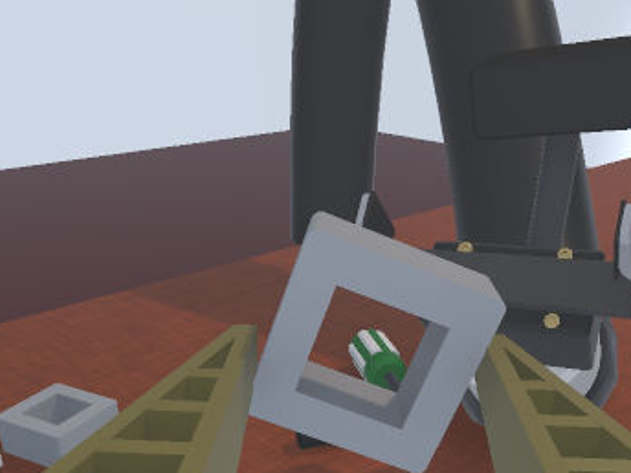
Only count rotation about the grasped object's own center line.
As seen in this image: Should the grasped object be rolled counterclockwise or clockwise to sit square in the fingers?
counterclockwise
